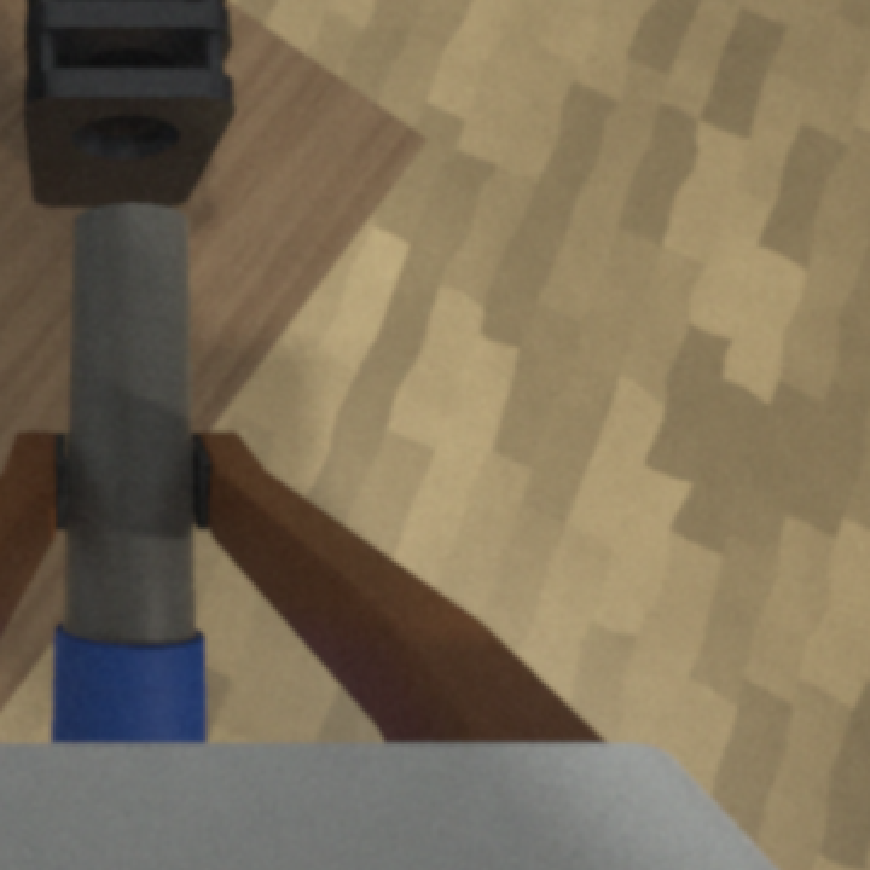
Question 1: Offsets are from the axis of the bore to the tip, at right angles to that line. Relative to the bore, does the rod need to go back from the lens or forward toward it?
Back from the lens, 7.1 mm.
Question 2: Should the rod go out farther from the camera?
Yes
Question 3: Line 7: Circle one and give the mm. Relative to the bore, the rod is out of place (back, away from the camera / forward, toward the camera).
Forward, toward the camera, 7.1 mm
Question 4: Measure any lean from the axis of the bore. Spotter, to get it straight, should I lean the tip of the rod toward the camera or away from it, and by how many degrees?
Toward the camera, 2°
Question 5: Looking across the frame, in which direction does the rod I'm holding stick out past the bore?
To the right.
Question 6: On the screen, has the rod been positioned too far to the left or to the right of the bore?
It has been positioned too far to the right.
